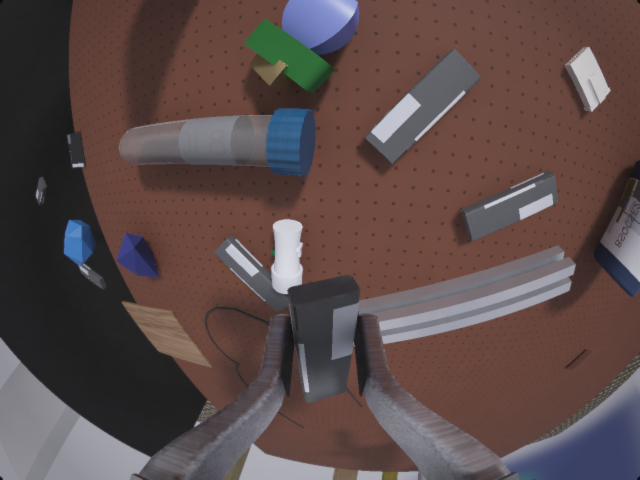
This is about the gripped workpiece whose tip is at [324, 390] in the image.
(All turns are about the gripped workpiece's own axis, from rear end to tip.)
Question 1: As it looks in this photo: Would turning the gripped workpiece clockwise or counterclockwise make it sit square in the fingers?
Clockwise

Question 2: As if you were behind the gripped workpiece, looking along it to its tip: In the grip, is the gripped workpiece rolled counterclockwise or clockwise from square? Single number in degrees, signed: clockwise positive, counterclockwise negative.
-18
